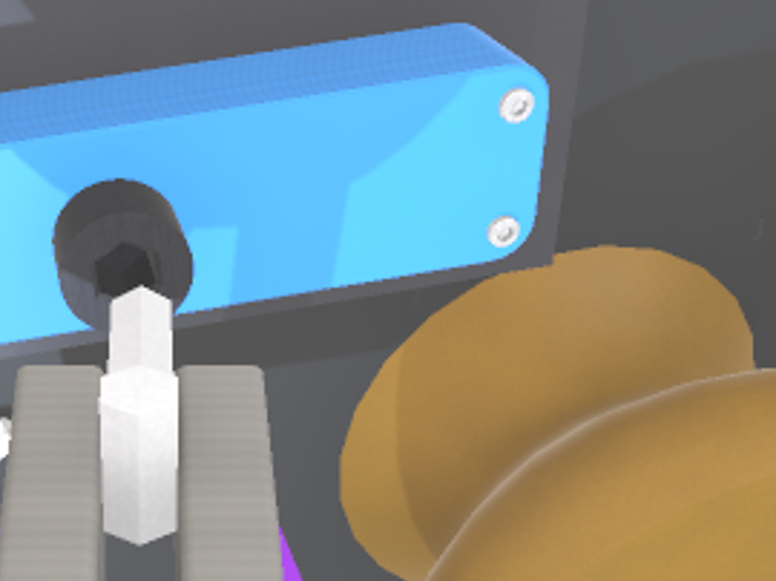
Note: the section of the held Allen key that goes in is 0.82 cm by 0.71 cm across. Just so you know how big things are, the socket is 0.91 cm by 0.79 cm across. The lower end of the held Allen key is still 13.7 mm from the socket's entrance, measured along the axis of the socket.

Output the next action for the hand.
Swing the held Allen key's back end 9° right, pivoting on its tip. Roll it 6° counterclockwise, as seen from its back end. Shift the held Allen key 2.0 mm away from the camera. Then guide it straight in.
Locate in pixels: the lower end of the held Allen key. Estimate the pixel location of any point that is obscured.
[141, 313]
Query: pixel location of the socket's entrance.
[127, 275]
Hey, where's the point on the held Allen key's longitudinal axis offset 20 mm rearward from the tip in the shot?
[140, 409]
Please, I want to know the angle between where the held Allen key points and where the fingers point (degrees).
11
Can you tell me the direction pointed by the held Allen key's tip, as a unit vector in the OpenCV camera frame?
[0.00, -0.59, 0.81]
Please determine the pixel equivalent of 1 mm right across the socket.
7.5
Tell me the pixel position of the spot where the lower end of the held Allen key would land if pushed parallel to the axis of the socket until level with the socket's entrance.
[125, 261]
